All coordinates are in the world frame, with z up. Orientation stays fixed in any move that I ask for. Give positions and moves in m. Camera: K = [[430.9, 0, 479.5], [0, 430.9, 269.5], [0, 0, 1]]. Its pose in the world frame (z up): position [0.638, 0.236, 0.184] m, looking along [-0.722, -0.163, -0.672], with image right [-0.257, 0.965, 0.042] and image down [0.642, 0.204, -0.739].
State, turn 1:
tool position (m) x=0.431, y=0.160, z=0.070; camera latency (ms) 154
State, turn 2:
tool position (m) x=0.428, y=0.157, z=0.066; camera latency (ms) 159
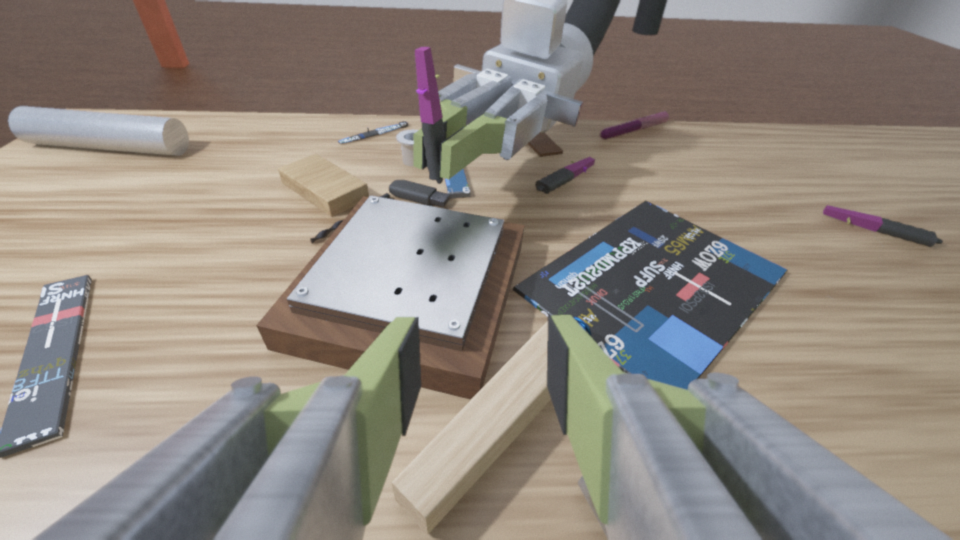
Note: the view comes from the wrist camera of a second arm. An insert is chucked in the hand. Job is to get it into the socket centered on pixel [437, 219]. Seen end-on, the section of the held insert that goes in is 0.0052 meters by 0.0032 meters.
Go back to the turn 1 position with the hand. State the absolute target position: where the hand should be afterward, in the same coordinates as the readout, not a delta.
x=0.431, y=0.160, z=0.070
